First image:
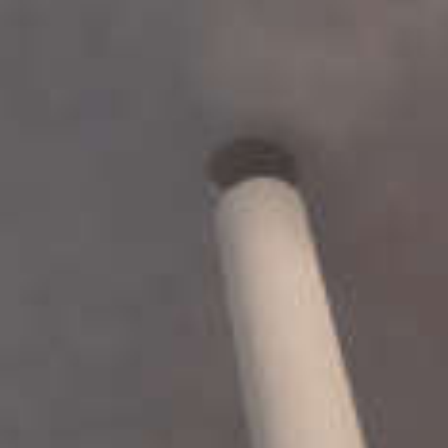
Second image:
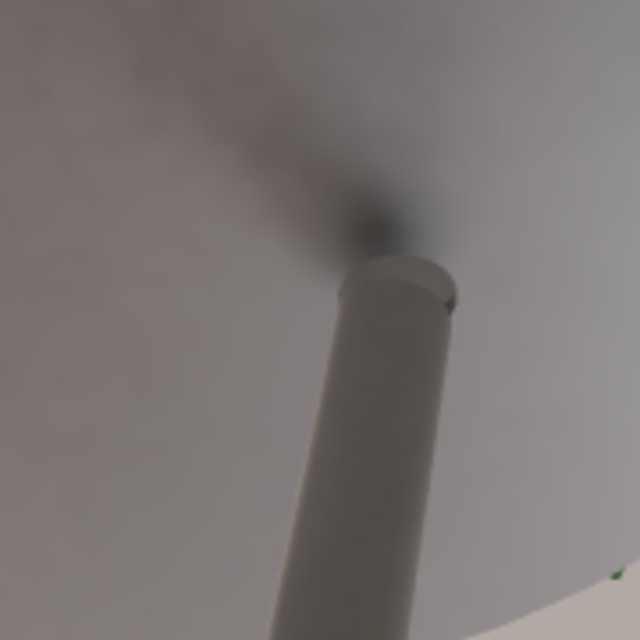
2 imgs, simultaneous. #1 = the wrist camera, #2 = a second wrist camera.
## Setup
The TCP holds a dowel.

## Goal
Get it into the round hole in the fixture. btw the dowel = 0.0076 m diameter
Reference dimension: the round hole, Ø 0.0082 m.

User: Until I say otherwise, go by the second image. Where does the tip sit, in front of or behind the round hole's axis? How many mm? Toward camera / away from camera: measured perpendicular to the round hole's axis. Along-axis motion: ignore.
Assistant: 1.4 mm in front
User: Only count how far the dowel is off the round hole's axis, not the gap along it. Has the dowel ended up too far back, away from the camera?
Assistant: No
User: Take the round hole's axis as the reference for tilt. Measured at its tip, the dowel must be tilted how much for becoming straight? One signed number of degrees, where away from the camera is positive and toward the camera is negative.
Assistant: -3°
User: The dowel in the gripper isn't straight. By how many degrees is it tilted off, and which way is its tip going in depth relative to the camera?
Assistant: 3°, tip away from the camera
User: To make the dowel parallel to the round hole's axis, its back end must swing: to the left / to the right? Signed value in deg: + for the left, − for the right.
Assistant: -10
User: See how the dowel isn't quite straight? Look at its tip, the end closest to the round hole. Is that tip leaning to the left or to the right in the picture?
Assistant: Right
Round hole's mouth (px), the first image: (253, 175)
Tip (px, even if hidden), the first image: (258, 208)
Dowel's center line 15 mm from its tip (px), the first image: (284, 330)
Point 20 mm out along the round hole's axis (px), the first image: (238, 337)
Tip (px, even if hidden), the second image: (395, 315)
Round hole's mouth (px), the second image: (397, 298)
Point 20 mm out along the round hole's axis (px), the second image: (415, 540)
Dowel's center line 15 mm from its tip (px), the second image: (364, 487)
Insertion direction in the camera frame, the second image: [0.00, -0.62, 0.78]
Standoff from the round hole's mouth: 3.0 mm
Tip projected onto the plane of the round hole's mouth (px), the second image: (393, 283)
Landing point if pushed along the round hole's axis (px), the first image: (260, 187)
